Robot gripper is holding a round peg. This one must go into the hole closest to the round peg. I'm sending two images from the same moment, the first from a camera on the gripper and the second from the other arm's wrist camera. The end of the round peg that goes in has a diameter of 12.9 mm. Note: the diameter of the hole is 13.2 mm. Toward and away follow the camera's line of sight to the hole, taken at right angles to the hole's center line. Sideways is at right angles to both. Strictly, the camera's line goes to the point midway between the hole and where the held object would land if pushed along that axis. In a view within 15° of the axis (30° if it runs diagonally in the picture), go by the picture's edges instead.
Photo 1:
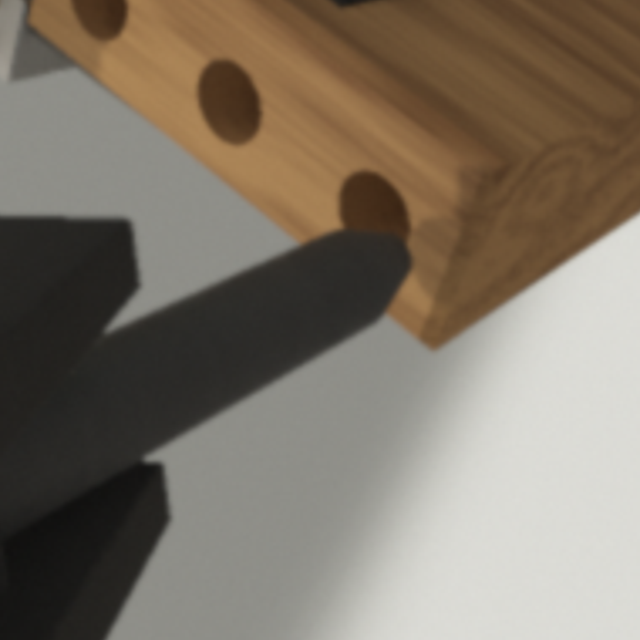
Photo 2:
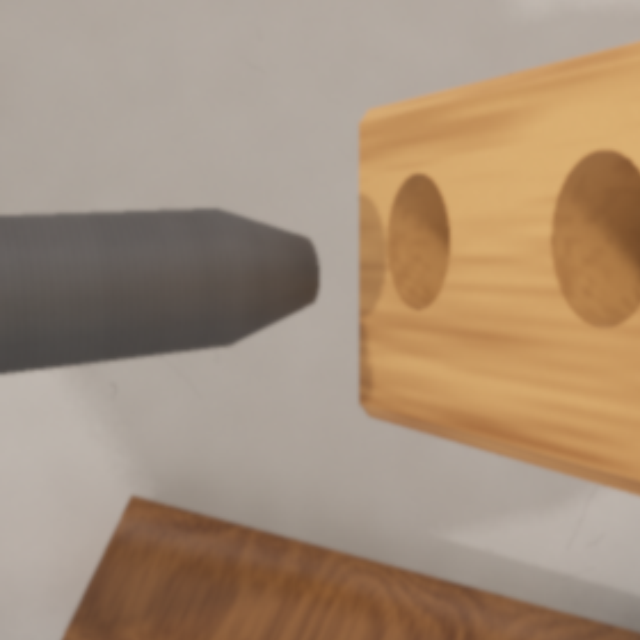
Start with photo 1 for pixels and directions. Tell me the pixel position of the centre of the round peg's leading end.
(391, 257)
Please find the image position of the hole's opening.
(373, 215)
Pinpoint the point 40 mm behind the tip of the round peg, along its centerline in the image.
(117, 398)
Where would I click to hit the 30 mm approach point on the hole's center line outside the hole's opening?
(184, 307)
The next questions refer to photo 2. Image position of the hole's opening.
(417, 241)
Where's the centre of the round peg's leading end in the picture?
(307, 270)
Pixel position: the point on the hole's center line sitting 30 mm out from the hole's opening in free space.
(34, 238)
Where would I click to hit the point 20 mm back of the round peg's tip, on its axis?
(61, 290)
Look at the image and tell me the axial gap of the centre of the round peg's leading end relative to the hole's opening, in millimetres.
6.9 mm
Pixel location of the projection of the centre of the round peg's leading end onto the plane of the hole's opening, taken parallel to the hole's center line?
(375, 269)
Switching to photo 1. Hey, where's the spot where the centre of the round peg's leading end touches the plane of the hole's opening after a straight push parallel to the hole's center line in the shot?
(427, 237)
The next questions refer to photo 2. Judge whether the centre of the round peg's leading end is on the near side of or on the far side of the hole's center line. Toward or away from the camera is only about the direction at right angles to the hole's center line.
Far side
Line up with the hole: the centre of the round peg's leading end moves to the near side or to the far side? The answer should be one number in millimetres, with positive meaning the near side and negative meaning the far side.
9.3
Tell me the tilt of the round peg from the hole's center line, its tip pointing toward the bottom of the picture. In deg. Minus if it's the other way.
-4
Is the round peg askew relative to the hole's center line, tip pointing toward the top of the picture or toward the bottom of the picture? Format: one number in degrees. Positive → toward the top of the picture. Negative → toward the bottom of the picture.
4
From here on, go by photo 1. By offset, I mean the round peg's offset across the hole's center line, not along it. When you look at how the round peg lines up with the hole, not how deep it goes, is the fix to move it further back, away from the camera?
Yes
